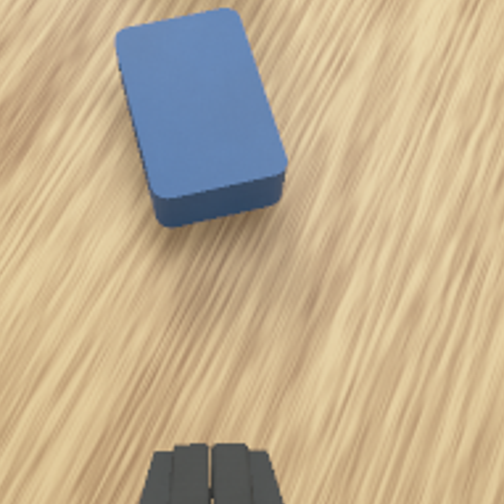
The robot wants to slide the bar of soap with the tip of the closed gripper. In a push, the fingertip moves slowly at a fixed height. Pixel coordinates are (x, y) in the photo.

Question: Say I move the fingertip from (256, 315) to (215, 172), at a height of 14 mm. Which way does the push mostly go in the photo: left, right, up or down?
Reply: up

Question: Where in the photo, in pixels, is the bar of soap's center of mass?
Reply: (198, 116)

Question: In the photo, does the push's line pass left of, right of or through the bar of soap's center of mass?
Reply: Through it

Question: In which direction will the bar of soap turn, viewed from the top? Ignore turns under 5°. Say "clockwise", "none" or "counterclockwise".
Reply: none
